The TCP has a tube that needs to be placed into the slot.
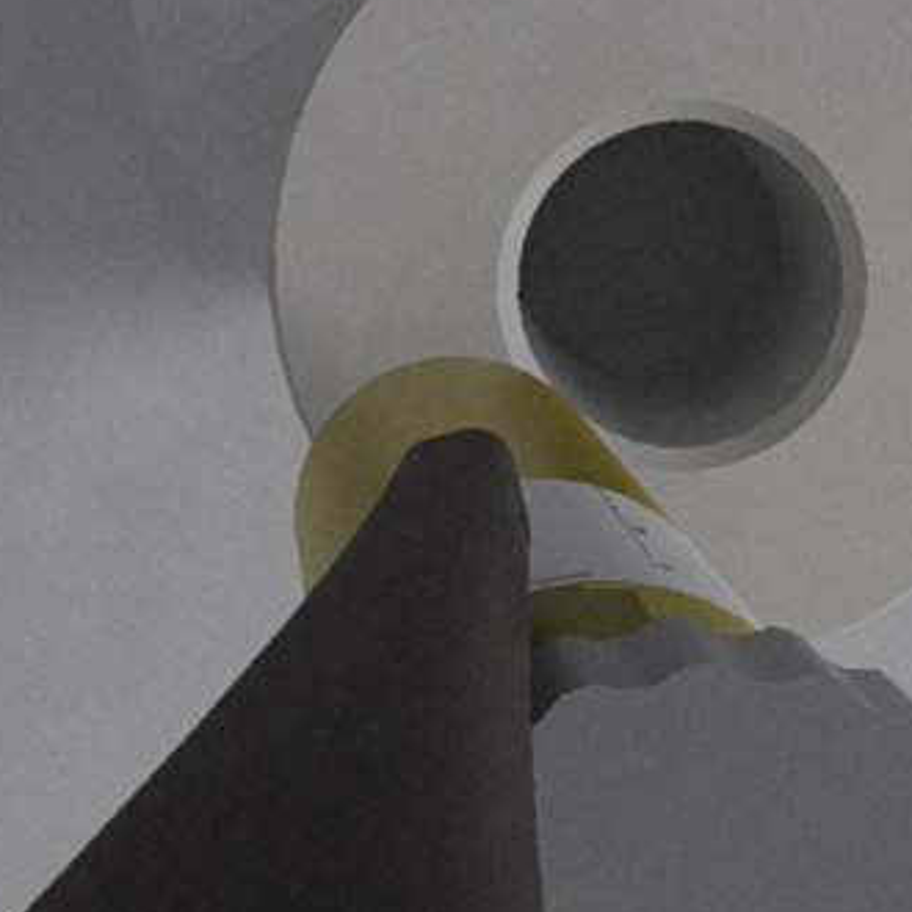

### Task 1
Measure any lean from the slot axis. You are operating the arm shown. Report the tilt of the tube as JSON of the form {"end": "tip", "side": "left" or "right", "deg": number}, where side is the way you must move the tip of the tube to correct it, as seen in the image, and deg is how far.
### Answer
{"end": "tip", "side": "right", "deg": 6}
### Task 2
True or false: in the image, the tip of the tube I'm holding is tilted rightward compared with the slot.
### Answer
False
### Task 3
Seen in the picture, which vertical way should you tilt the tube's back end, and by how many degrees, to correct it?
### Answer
Up, 2°
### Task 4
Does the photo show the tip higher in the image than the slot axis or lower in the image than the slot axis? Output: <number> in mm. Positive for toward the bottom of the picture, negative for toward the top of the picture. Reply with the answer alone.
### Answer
16.3
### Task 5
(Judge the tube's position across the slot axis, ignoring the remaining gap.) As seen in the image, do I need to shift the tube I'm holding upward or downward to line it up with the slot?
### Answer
upward
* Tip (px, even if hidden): x=454, y=511
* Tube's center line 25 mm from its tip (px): x=490, y=590
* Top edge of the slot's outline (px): x=683, y=121
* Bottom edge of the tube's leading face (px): x=456, y=648
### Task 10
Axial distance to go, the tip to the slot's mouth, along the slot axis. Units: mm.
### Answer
Can't tell exactly when looking along the axis: probably 3 to 23 mm. A look from the side would help.
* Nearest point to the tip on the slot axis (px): x=696, y=304
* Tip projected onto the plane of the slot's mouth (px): x=455, y=483
